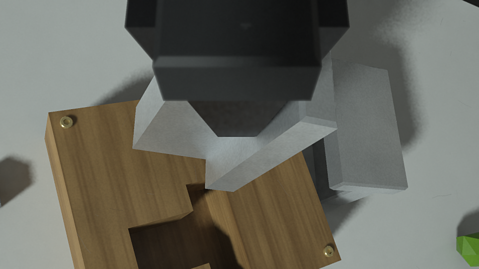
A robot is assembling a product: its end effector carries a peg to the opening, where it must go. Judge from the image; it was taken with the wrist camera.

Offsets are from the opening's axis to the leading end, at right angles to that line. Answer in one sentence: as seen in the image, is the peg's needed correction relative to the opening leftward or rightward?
Its needed correction is rightward.
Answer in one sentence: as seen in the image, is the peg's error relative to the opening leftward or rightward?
Its error is leftward.
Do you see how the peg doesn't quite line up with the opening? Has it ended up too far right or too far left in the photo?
It's ended up too far left.
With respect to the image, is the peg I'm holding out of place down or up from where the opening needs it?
up
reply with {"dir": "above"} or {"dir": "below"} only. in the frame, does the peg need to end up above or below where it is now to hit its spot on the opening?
{"dir": "below"}
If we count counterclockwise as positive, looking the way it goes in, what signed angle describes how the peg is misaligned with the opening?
-20°
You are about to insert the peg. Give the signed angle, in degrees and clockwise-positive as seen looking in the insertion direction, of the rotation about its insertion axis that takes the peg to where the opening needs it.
-20°
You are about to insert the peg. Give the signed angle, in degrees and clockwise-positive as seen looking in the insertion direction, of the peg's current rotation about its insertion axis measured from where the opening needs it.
+20°
